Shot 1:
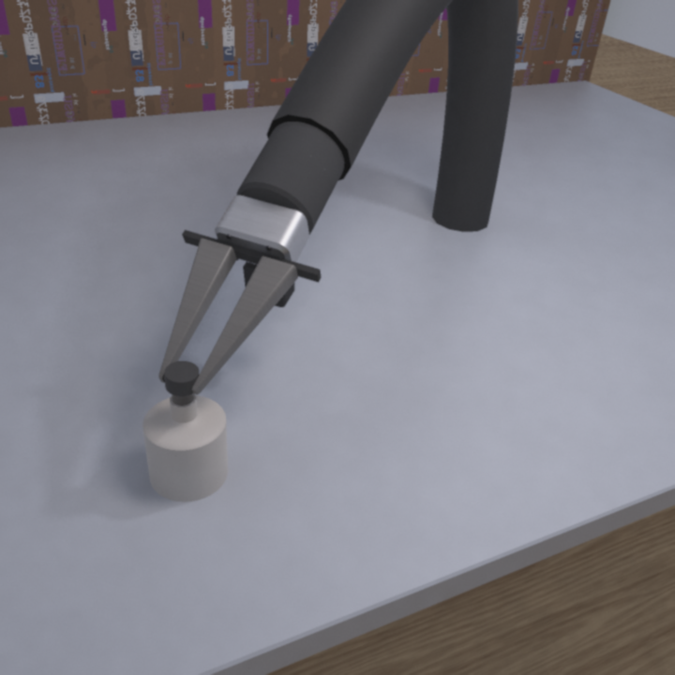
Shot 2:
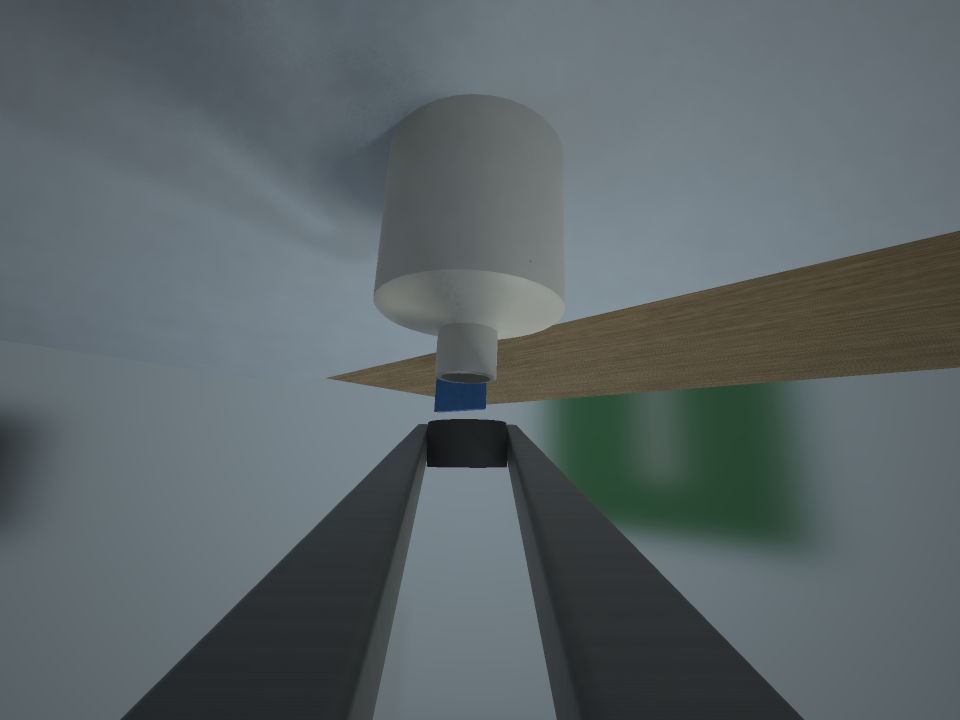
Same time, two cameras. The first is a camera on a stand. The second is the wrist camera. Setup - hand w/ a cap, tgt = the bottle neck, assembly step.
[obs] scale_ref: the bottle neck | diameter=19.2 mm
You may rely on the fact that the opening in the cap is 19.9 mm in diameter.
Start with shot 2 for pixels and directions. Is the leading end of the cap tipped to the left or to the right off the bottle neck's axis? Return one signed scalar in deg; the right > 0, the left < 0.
-2.4
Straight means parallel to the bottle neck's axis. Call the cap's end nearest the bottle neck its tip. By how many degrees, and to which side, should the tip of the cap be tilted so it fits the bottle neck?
2.4° to the right
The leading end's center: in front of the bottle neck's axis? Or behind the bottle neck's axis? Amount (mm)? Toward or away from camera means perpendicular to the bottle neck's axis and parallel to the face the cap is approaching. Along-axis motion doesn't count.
behind, 1.1 mm
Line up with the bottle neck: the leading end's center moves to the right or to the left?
left
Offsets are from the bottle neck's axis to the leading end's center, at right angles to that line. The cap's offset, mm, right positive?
1.3 mm
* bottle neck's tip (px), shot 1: (182, 398)
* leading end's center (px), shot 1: (182, 385)
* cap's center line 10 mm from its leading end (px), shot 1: (182, 374)
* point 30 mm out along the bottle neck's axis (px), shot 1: (180, 366)
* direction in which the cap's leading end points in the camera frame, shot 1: [-0.10, 0.80, 0.59]
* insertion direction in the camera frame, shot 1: [-0.06, 0.81, 0.58]
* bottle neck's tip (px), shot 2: (465, 378)
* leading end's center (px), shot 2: (467, 422)
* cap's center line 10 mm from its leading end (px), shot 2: (467, 455)
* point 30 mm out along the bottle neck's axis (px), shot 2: (460, 478)
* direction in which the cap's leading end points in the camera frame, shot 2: [0.01, -0.97, 0.24]
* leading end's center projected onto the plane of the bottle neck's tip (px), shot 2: (469, 379)
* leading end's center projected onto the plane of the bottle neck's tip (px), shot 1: (183, 400)
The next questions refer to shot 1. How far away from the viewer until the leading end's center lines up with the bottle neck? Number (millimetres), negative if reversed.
1.6
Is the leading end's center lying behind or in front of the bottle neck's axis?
in front
